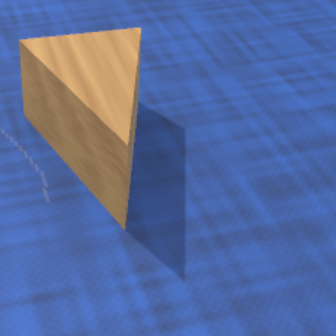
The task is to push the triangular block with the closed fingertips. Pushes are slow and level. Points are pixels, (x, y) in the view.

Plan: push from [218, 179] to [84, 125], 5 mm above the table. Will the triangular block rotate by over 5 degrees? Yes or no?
Yes
